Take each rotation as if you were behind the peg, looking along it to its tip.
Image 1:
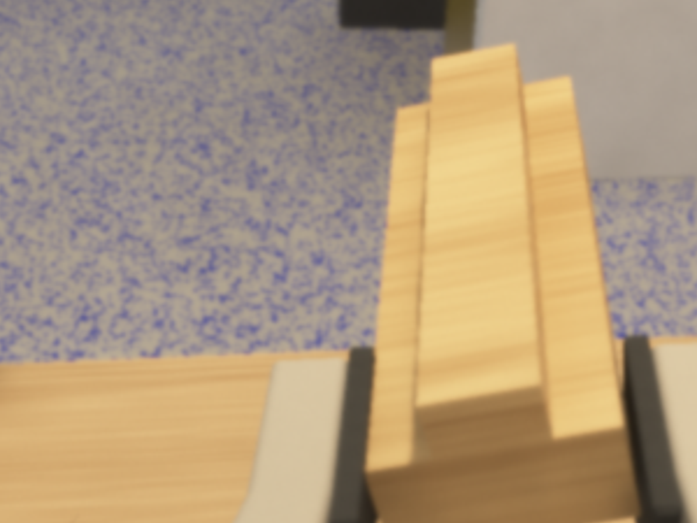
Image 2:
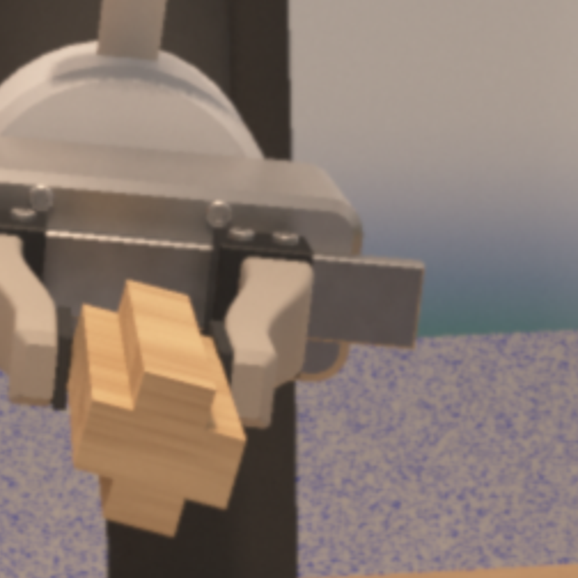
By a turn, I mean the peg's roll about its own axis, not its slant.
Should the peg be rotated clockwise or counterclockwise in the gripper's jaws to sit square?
Clockwise
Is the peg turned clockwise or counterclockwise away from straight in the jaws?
Counterclockwise
